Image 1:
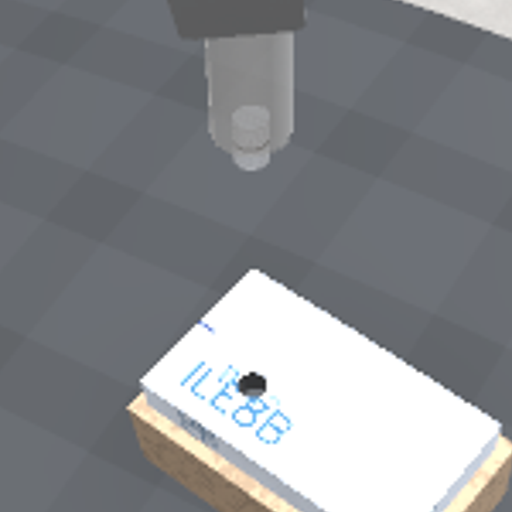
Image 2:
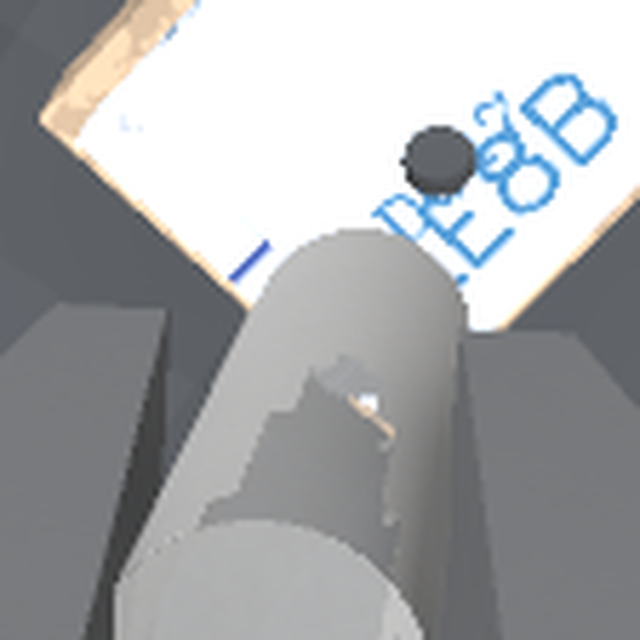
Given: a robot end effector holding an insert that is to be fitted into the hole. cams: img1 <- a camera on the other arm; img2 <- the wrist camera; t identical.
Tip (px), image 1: [251, 158]
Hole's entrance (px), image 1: [252, 385]
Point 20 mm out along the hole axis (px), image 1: [244, 332]
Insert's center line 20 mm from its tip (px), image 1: [249, 68]
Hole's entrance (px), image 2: [439, 161]
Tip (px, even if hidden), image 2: [367, 311]
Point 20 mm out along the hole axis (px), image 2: [444, 219]
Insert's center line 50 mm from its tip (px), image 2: [294, 564]
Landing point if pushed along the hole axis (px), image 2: [371, 101]
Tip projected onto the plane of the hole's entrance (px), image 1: [275, 360]
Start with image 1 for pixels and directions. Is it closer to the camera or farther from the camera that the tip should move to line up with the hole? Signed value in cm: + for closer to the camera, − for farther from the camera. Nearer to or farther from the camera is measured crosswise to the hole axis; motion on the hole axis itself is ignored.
+0.56
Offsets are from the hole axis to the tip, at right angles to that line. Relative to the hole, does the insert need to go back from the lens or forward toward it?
Forward toward the lens, 5.6 mm.
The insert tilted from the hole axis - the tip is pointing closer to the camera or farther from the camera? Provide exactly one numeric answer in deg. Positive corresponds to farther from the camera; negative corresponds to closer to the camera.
-3
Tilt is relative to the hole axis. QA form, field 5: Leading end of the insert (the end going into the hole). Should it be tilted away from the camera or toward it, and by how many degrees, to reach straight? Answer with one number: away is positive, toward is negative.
3°
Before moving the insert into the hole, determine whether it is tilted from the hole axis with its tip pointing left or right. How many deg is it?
Left, 4°
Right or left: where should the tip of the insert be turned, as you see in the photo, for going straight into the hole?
right
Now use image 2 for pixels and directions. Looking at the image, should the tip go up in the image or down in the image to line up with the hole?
Down
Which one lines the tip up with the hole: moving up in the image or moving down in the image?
Down
